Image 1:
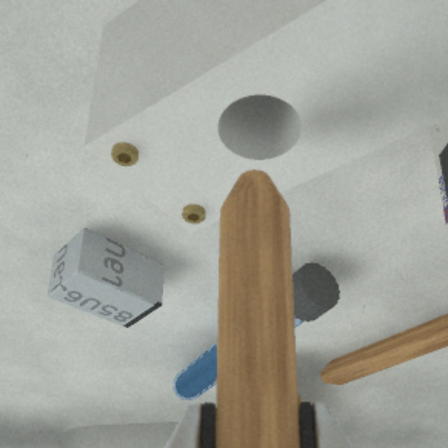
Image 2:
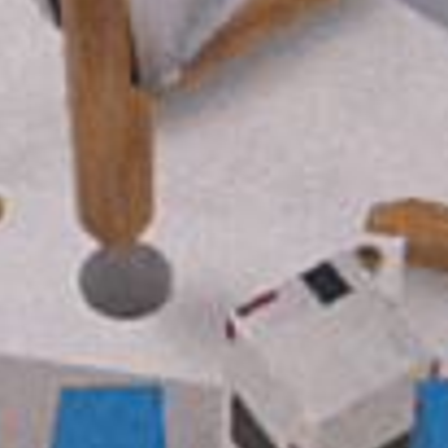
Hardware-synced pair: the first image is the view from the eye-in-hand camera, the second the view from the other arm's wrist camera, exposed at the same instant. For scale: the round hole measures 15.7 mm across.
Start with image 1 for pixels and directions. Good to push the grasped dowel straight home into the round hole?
Yes. It's lined up and straight, so slide it straight in.
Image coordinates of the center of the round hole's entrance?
[259, 129]
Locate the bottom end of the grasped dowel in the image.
[254, 181]
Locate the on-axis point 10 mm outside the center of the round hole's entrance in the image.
[260, 169]
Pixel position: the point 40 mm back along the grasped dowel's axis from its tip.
[256, 383]
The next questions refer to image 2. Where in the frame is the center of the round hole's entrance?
[126, 279]
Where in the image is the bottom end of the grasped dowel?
[116, 236]
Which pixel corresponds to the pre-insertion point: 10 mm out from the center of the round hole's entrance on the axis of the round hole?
[125, 244]
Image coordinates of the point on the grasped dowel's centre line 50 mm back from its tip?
[107, 19]
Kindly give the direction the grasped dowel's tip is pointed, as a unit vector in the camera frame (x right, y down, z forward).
[0.02, 0.55, 0.83]
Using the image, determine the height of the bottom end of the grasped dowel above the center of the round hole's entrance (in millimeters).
12.0 mm
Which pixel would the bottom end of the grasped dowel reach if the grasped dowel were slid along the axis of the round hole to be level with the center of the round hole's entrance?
[118, 278]
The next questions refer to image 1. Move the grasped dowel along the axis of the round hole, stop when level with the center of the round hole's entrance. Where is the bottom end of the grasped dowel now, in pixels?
[254, 132]
